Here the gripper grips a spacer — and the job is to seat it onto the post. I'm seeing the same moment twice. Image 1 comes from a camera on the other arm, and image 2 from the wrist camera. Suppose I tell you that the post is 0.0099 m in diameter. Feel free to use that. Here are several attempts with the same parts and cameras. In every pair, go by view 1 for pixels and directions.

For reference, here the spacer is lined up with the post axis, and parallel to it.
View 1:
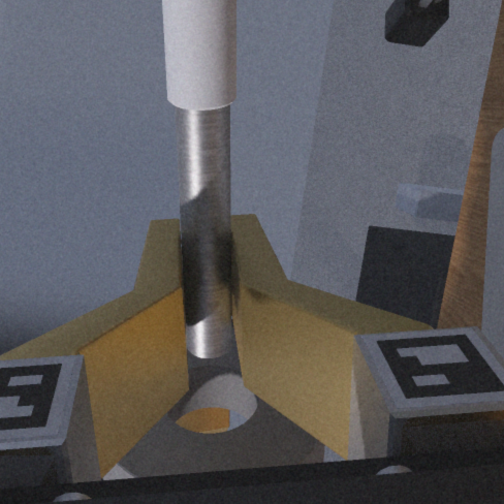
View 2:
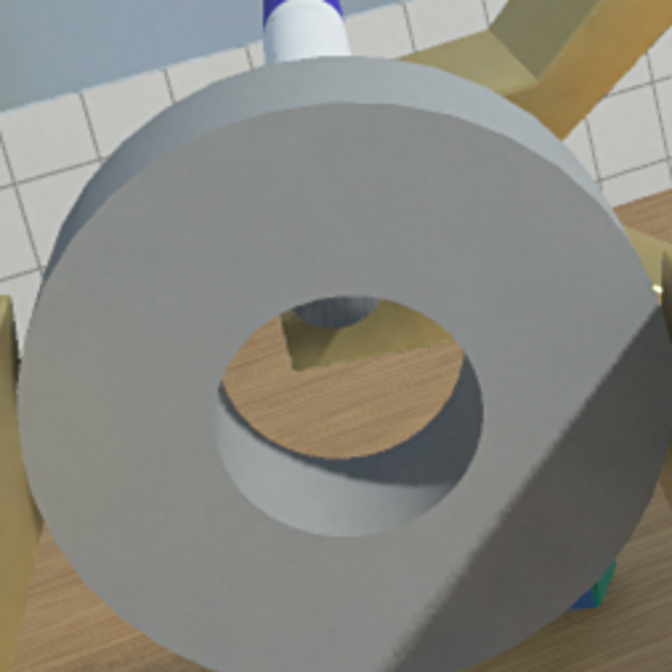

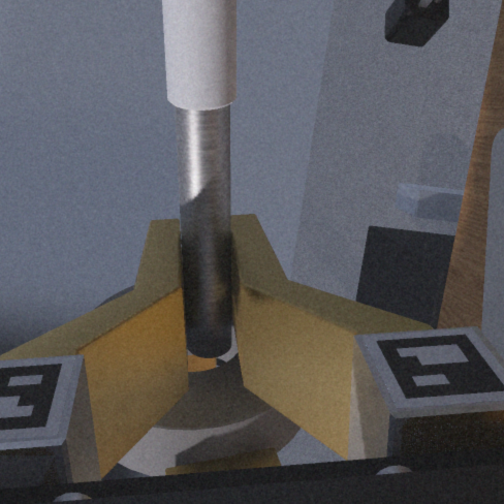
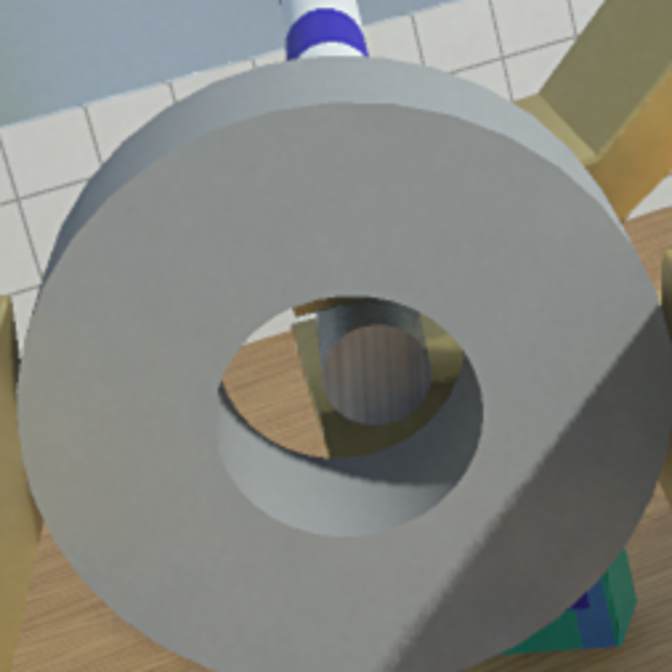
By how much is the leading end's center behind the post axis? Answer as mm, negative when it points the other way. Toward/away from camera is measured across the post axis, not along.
2.5
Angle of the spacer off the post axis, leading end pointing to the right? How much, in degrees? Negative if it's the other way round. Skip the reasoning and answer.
0
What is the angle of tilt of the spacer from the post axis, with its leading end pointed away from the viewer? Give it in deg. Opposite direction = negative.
0
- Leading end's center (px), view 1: (192, 338)
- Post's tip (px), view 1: (209, 343)
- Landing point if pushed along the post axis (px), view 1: (192, 336)
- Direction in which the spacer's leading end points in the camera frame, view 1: [-0.01, -0.88, -0.48]

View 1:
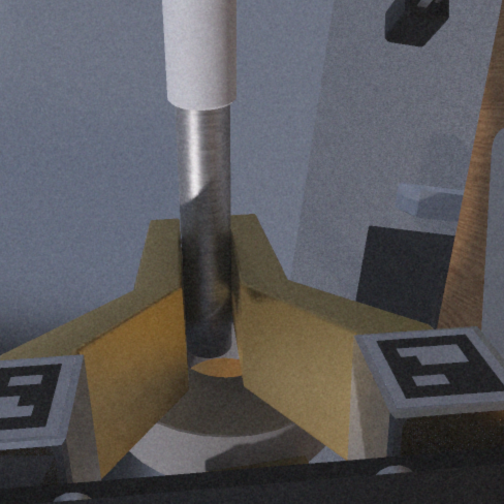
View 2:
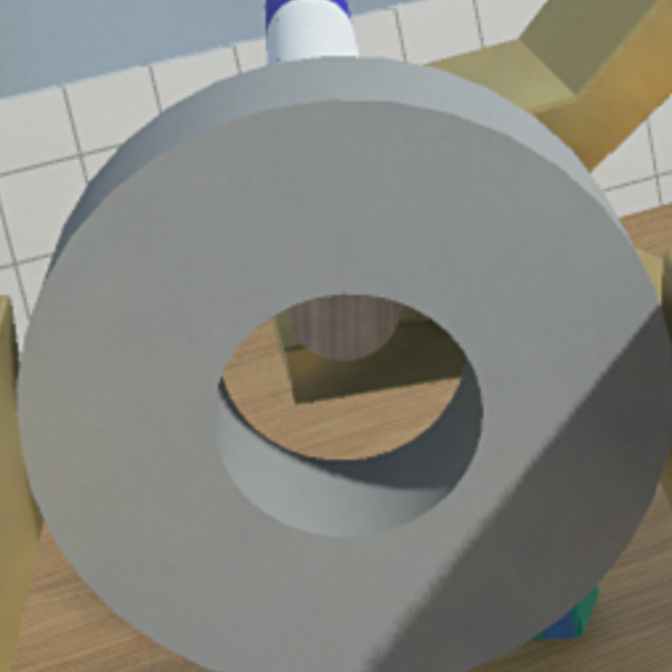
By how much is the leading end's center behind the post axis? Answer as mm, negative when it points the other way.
1.0
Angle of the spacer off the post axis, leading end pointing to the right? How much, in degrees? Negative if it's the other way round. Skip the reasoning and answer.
1
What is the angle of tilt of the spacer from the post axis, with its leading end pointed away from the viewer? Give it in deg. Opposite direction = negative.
-1
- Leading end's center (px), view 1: (225, 342)
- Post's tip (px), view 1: (209, 343)
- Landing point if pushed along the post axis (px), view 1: (225, 340)
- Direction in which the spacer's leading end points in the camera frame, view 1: [0.01, -0.87, -0.49]
